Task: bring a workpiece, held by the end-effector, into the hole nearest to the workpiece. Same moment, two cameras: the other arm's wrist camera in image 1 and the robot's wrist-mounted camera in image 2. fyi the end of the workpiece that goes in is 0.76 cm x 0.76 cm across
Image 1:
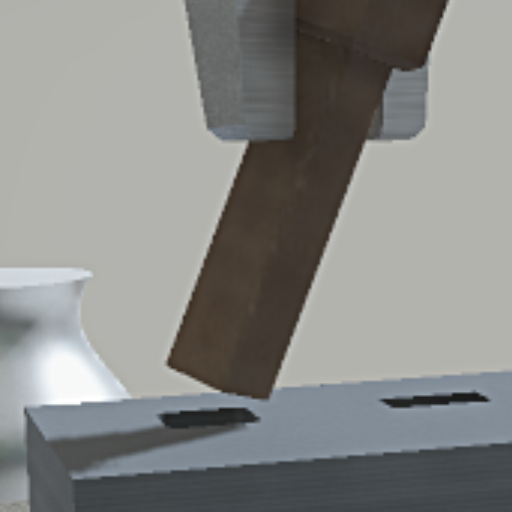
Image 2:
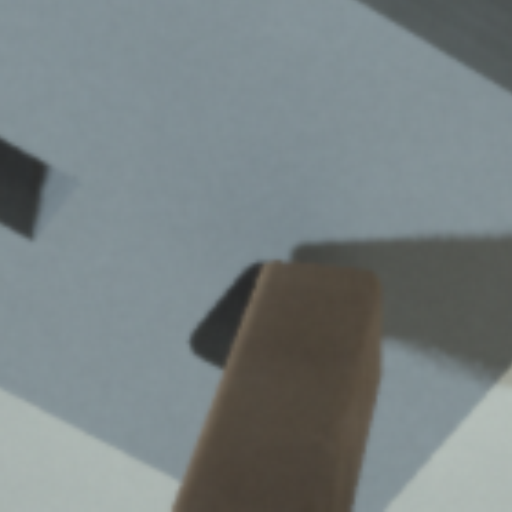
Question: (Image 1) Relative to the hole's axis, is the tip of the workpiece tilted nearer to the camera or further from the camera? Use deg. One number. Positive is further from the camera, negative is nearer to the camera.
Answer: -1

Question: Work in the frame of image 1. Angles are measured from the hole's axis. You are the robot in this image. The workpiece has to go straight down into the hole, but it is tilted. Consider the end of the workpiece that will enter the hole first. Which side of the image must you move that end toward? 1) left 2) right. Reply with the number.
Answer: 2

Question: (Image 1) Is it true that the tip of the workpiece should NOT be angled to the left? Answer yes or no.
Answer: yes

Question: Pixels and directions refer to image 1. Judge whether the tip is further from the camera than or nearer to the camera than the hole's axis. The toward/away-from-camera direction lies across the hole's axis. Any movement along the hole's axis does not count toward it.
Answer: nearer

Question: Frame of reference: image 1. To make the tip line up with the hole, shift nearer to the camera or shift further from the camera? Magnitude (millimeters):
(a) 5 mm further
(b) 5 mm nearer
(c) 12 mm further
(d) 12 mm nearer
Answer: a
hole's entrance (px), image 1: (208, 417)
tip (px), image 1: (217, 382)
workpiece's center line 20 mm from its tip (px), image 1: (293, 177)
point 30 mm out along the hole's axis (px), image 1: (195, 95)
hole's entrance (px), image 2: (271, 330)
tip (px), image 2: (321, 324)
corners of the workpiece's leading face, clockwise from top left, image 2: (261, 258), (381, 270), (381, 391), (261, 377)
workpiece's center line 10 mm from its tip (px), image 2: (296, 407)
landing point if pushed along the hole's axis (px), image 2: (312, 278)
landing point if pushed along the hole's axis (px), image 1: (218, 426)
